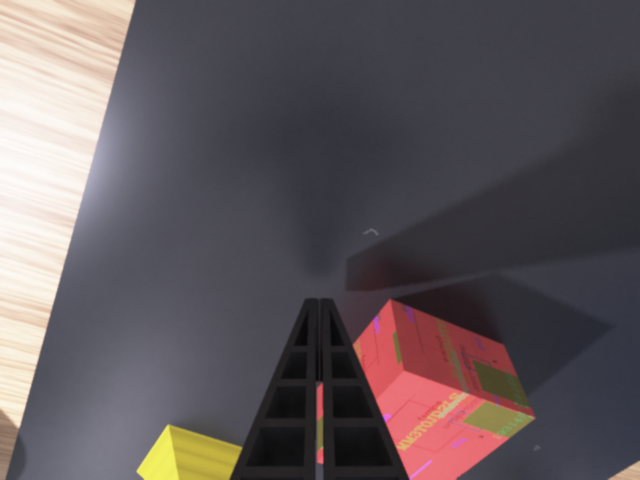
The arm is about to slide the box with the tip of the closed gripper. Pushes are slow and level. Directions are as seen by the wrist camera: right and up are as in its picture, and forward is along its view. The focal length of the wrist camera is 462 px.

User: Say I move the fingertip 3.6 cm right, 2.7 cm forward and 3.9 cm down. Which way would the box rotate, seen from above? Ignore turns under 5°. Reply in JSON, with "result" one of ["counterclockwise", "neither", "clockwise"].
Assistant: {"result": "neither"}

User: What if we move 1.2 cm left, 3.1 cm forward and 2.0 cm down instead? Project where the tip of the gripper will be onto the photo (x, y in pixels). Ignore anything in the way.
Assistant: (289, 350)
